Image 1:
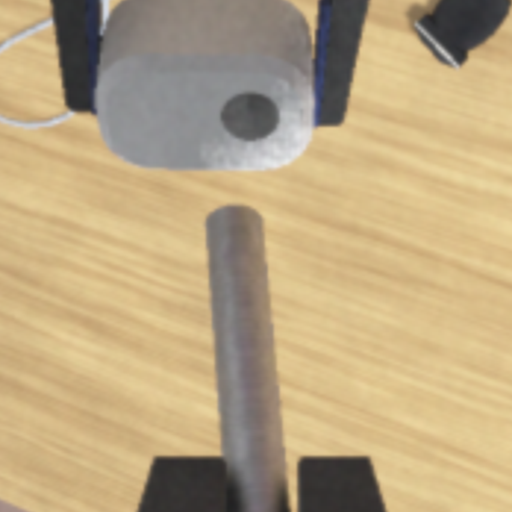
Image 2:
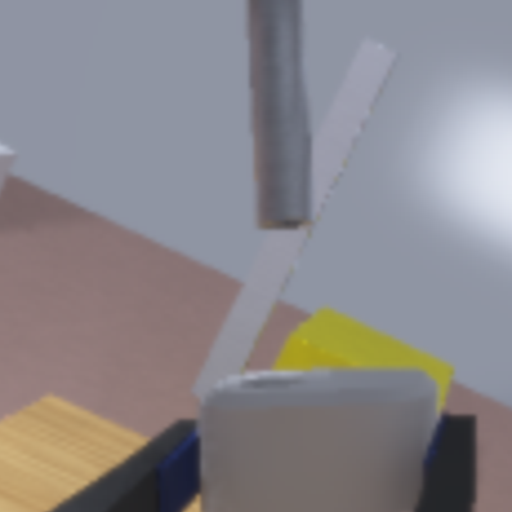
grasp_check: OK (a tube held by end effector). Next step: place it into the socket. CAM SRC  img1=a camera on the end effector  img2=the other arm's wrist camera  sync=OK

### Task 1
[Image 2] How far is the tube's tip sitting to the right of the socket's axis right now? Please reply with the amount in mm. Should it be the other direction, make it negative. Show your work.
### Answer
Leading end at (286,224), socket at (272,381)
Gap along the axis ≈ 20.9 mm
Pushed straight in, it lands at (288,380)
Its miss has a component of 16.0 px right
Scale that way ≈ 7.91 px/mm
Offset = 16.0 / 7.91 = 2.0 mm
So: 2.0

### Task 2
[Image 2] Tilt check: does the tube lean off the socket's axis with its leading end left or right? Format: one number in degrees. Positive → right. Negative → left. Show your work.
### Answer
Leading end at (286,224)
30 mm back along its center line: (275,13)
If it were straight, that would be at (283,1)
The difference has a component of 8.2 px left
At about 7.69 px/mm, that's 8.2 / 7.69 = 1.1 mm
Its rear end leans asin(1.1 / 30) = 2° that way, so its leading end points right
So: 2

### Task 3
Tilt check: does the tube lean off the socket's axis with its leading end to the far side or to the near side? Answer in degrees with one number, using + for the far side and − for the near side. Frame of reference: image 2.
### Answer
-11

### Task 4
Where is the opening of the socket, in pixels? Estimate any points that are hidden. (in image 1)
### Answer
(250,117)

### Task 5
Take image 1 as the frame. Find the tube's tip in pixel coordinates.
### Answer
(234,222)

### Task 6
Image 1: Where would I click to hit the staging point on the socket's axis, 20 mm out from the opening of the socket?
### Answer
(249,216)

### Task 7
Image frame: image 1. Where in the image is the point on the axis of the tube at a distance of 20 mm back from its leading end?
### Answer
(245,356)

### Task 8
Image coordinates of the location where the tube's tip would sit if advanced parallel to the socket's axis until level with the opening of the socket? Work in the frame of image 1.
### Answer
(236,119)
